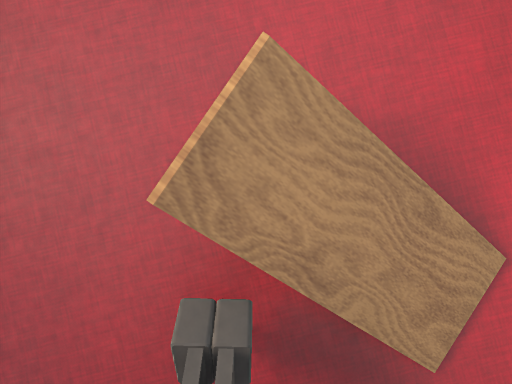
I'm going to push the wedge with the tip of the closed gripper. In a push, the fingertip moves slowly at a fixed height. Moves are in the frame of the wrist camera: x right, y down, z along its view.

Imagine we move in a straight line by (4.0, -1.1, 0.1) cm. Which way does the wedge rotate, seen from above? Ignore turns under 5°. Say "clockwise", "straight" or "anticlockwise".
anticlockwise
